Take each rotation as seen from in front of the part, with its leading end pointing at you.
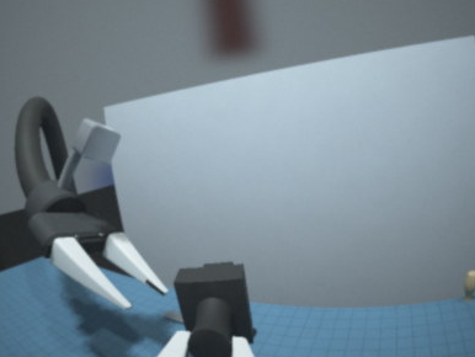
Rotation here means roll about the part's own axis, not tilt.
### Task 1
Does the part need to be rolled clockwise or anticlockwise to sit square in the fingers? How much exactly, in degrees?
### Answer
14° anticlockwise
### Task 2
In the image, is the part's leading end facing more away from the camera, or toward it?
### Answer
Away
